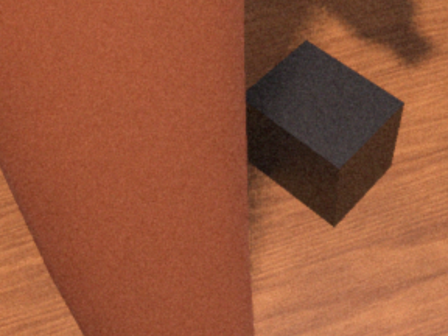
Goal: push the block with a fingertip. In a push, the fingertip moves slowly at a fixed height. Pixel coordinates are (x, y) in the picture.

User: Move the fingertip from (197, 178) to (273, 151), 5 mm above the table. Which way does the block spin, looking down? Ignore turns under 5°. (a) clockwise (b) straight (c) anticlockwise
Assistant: a
